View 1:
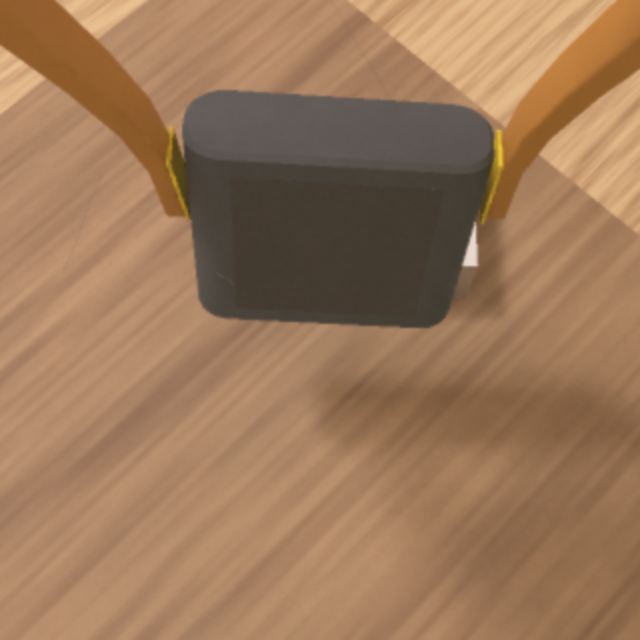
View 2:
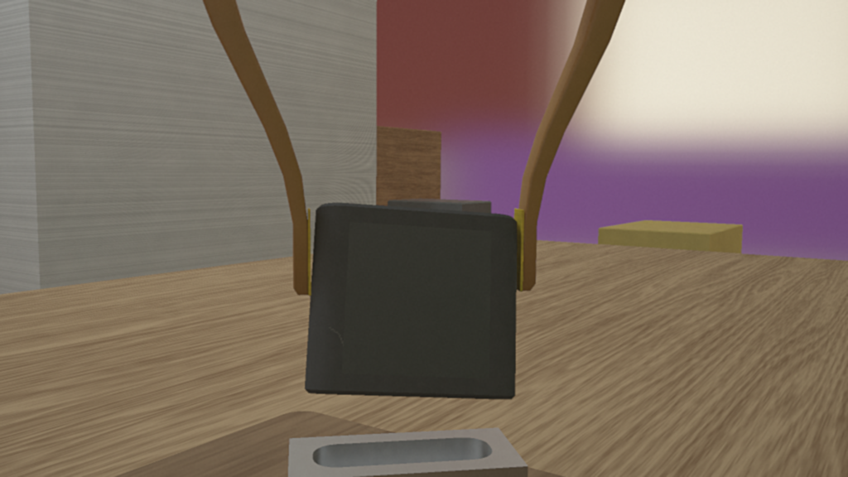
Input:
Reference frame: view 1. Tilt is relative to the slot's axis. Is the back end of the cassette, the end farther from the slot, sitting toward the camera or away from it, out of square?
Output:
Away from it
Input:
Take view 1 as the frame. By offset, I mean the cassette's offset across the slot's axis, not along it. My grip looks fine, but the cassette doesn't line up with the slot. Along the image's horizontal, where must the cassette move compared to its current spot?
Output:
To the right of it.
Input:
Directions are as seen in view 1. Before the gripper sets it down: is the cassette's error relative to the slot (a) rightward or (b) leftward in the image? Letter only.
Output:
b
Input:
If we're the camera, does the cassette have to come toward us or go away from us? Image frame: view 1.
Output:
away from us
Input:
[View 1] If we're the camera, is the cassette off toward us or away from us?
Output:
toward us
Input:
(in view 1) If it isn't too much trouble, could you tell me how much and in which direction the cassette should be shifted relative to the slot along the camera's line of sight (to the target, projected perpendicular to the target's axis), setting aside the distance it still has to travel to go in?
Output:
34.7 mm away from the camera
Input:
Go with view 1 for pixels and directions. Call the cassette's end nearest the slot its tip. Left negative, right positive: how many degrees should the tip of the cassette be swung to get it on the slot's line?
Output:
5°
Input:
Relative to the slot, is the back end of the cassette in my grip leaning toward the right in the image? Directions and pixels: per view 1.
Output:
Yes
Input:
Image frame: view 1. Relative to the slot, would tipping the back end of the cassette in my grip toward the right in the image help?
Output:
No
